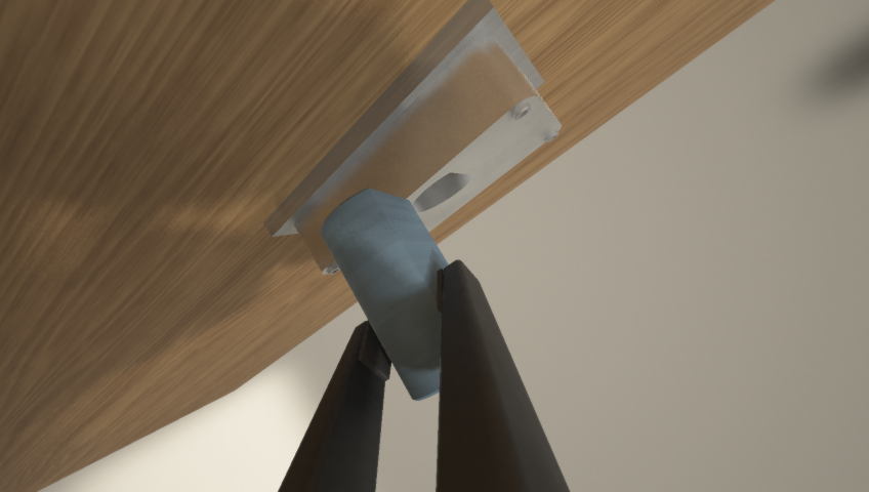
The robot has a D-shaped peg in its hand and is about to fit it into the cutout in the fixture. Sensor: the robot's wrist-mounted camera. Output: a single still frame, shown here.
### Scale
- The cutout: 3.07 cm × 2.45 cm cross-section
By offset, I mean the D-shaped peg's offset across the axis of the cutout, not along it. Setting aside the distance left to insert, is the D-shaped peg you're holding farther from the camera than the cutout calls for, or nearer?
Nearer
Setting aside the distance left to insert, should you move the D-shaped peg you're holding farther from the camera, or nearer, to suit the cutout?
Farther
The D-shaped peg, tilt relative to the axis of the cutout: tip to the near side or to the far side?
Far side
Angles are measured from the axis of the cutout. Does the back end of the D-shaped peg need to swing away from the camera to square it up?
Yes
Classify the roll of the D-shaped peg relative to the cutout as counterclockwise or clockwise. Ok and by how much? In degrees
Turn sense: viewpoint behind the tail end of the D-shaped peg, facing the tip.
10 degrees clockwise
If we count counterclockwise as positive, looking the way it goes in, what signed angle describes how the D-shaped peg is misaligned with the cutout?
-10°
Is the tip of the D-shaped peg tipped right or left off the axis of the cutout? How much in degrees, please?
1 degree right
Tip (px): (367, 210)
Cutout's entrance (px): (445, 189)
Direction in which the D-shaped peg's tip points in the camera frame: [-0.52, -0.84, 0.17]
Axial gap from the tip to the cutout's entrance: 2 mm
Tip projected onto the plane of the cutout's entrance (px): (364, 204)
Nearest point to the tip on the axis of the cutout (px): (448, 193)
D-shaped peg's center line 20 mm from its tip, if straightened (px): (405, 270)
